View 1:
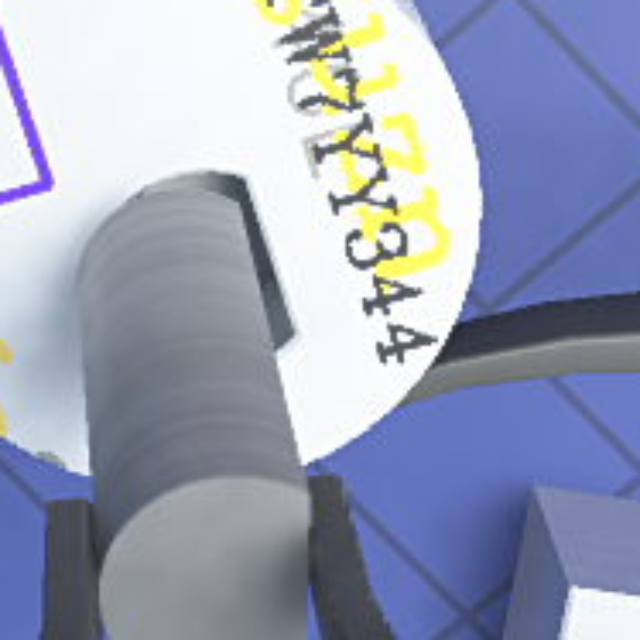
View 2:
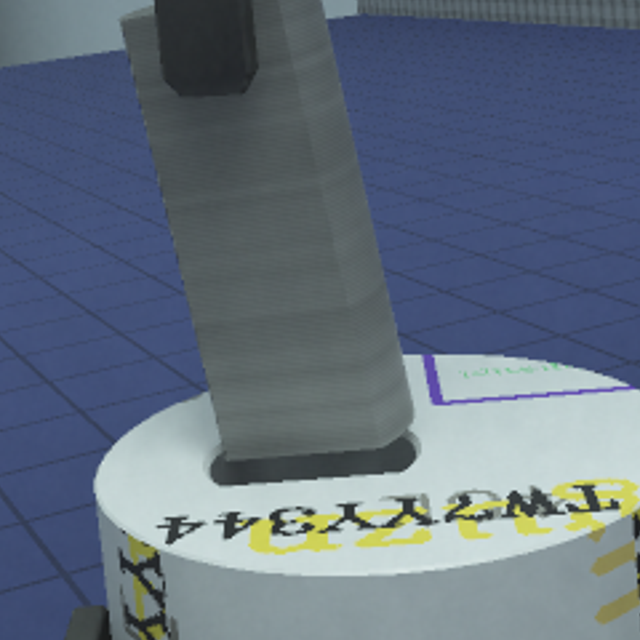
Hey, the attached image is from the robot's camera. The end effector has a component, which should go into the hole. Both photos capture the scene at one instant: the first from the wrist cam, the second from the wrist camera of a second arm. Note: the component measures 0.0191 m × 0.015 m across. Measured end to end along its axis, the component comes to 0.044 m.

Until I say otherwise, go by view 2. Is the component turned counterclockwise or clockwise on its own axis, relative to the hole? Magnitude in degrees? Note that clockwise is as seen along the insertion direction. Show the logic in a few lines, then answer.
Across its leading end, its midline runs from (230, 438) to (411, 422)
Matched to the hole, that would run from (224, 449) to (414, 410)
So it's rolled about 17° clockwise
Answer: Clockwise, 17°
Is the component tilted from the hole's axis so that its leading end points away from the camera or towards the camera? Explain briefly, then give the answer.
If it were straight, the component would be seen about 71° from end-on
It's seen about 69° from end-on
Its back end leans 71 - 69 = 2° towards the camera, so its leading end points away from the camera
Answer: Away
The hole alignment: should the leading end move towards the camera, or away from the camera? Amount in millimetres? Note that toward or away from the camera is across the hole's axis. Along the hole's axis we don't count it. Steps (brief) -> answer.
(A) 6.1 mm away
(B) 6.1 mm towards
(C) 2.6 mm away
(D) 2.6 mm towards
View 2: leading end at (319, 430), hole at (311, 454)
View 1: leading end at (180, 281), hole at (209, 276)
Let g be the gap along the axis, d the offset away from view 2's camera, and s the offset to the right in view 2
s ≈ 0.9 mm
In view 2 it looks 2.2 mm out along the axis: 0.94 g + 0.35 d = 2.2
In view 1 it looks -2.7 mm across the axis (right is positive): -0.96 d - 0.27 s = -2.7
Solving: g = 1.4 mm, d = 2.6 mm
Answer: D
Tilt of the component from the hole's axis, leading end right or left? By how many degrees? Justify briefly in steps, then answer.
Leading end at (319, 430)
30 mm back along its center line: (249, 135)
If it were straight, that would be at (288, 127)
The difference has a component of 39.2 px left
At about 10.44 px/mm, that's 39.2 / 10.44 = 3.8 mm
Its back end leans asin(3.8 / 30) = 7° that way, so its leading end points right
Answer: Right, 7°
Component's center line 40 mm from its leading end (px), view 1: (226, 558)
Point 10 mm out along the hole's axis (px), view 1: (212, 322)
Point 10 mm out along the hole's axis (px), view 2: (301, 352)
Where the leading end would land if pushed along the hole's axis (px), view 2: (320, 444)
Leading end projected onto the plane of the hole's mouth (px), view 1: (179, 275)
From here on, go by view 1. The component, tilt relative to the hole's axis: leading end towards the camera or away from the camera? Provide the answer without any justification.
Towards
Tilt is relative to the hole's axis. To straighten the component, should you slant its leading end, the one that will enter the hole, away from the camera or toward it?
away
